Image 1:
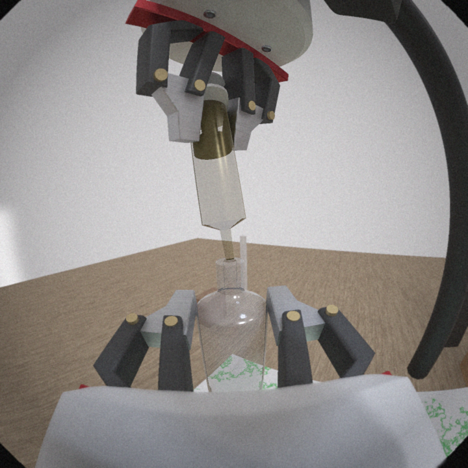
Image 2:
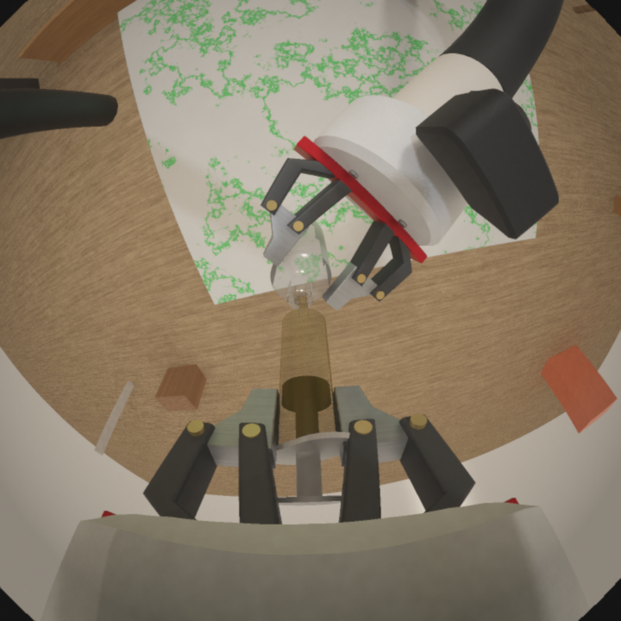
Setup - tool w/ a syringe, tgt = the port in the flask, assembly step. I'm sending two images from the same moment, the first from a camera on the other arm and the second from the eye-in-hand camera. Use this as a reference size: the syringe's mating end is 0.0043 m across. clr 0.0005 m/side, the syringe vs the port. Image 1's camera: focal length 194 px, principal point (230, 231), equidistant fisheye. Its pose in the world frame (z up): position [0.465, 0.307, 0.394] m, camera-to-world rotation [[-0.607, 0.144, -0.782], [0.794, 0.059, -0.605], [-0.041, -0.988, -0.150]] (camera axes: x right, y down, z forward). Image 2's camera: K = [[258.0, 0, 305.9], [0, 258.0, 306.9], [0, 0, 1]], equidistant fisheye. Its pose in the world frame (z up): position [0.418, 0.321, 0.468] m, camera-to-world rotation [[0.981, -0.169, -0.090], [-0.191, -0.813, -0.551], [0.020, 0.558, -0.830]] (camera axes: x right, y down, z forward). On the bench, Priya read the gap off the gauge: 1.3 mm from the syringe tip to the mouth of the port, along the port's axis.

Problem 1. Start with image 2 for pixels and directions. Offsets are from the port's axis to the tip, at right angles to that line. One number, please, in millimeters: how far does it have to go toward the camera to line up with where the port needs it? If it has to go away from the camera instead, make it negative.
-2.1 mm
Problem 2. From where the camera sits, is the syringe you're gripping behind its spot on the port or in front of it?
In front
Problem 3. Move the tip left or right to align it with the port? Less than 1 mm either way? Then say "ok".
Left
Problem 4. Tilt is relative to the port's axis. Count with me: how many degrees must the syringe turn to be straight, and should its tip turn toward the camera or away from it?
8.7 degrees, away from the camera.
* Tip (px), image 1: (230, 259)
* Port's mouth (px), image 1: (229, 260)
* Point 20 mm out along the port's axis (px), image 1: (227, 211)
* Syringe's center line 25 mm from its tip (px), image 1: (219, 196)
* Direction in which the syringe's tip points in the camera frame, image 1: [0.16, 0.99, 0.03]
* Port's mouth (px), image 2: (299, 301)
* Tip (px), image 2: (303, 298)
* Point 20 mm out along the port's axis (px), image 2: (298, 329)
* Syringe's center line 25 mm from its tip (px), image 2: (304, 343)
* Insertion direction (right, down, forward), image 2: [0.00, -0.57, 0.82]
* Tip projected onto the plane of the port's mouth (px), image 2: (303, 297)
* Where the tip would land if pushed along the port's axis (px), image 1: (230, 262)
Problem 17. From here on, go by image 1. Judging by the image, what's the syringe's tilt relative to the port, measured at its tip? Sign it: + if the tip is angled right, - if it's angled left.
6.9°
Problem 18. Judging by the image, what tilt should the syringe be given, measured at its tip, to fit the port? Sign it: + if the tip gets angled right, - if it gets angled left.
-6.9°
